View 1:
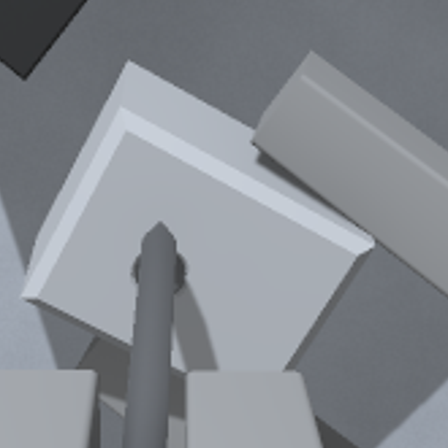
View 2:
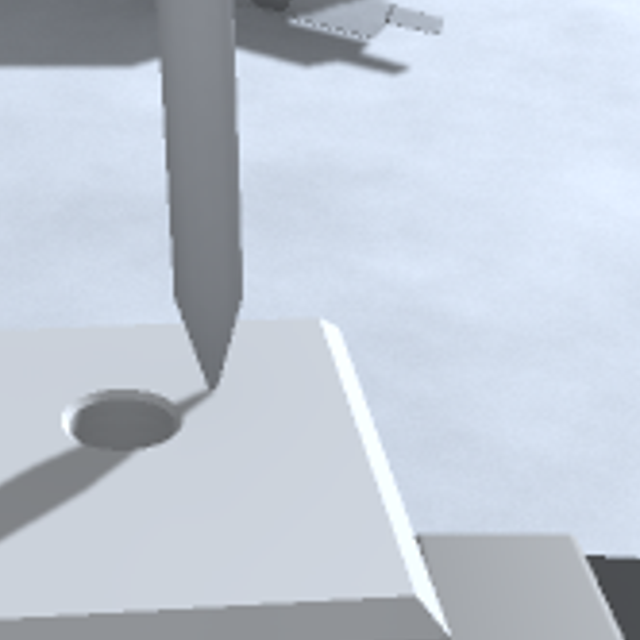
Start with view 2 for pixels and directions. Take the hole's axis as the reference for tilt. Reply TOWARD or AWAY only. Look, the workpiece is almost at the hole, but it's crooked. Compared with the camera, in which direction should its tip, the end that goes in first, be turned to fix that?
TOWARD
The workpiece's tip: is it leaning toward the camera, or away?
away
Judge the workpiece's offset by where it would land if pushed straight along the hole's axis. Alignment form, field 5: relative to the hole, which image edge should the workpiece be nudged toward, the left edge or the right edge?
Left edge
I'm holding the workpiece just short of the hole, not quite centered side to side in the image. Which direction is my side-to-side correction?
Leftward.
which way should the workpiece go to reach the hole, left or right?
left
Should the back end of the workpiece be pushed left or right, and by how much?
Right, 3°
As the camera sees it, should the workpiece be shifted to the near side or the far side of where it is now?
the near side
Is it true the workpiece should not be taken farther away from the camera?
Yes
